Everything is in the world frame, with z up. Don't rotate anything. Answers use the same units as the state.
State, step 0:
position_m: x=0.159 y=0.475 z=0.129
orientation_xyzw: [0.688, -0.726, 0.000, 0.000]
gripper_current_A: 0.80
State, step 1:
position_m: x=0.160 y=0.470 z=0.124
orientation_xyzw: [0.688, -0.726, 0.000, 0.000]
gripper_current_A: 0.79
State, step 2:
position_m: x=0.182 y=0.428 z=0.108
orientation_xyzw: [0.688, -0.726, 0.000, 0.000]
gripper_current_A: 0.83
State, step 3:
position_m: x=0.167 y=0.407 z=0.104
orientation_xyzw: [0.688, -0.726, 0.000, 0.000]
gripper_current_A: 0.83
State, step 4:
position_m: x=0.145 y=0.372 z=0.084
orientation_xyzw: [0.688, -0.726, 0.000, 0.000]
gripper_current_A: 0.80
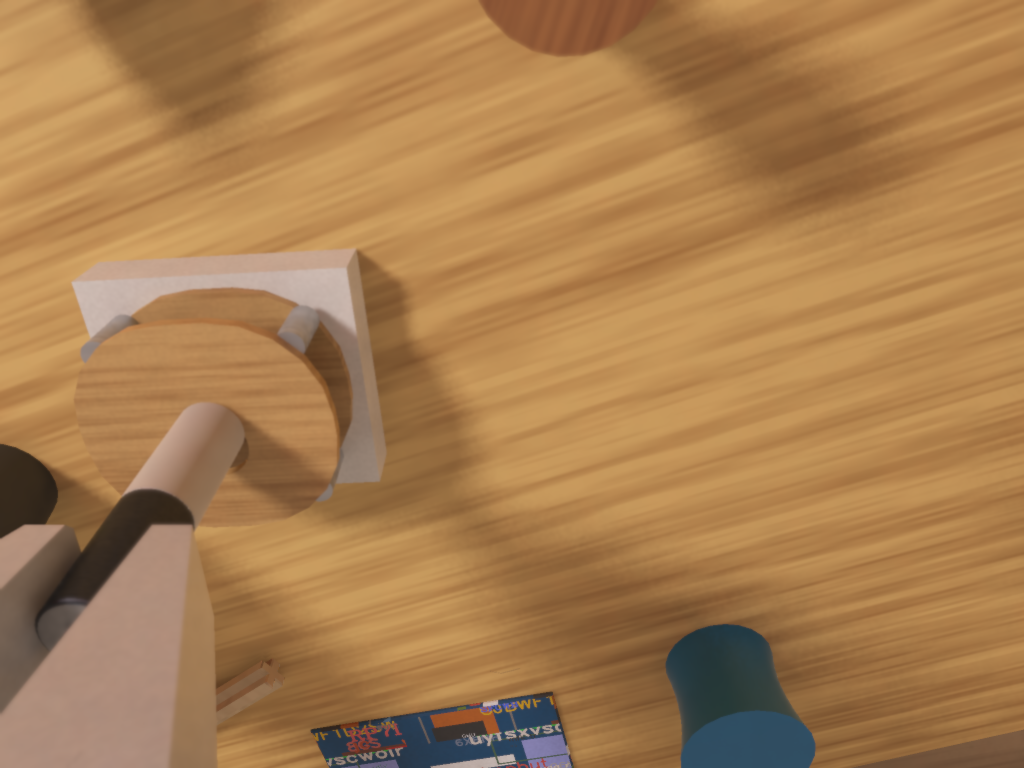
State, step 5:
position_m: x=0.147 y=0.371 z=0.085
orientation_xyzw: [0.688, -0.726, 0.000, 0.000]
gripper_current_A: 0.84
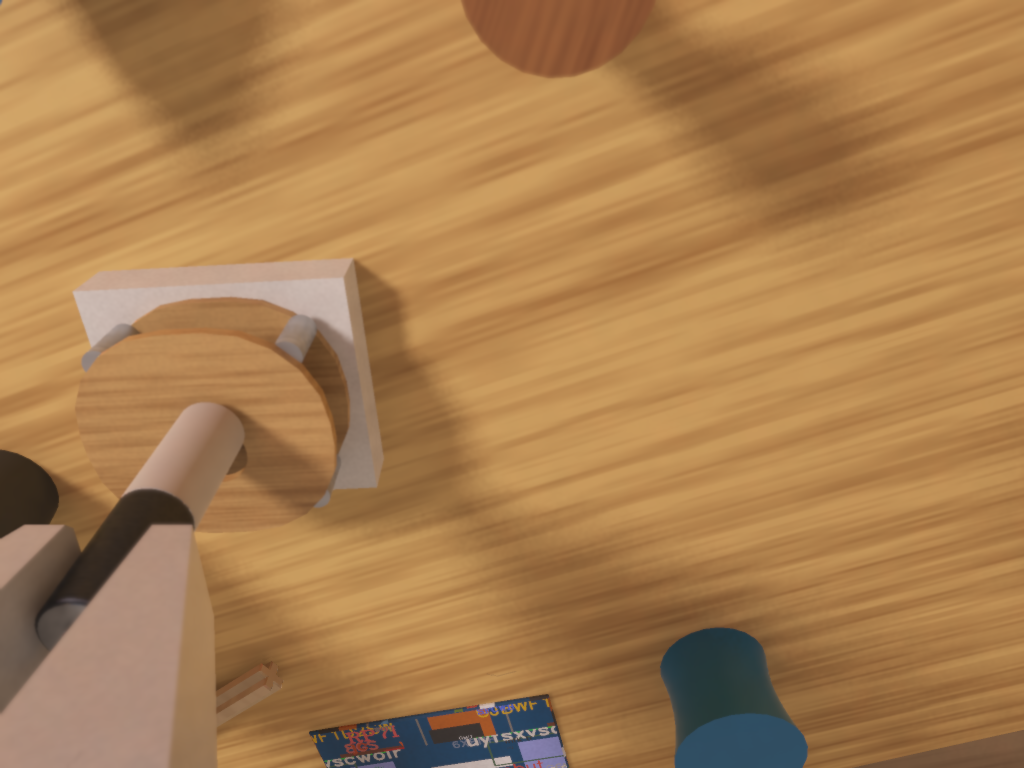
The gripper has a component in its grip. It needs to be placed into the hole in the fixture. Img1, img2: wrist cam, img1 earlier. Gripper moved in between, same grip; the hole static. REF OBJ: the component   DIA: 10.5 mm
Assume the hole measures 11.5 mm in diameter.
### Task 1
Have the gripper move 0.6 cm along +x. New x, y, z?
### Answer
x=0.153 y=0.371 z=0.085

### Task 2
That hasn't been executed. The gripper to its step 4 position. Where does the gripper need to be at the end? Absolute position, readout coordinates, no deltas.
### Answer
x=0.145 y=0.372 z=0.084
